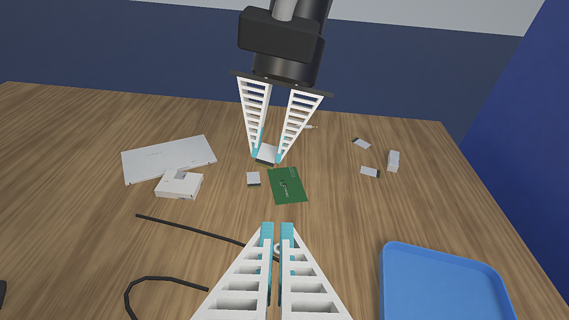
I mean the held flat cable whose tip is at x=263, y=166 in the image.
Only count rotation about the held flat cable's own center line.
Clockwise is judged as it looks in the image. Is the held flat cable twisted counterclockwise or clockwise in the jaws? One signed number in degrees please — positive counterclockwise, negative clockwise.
-5
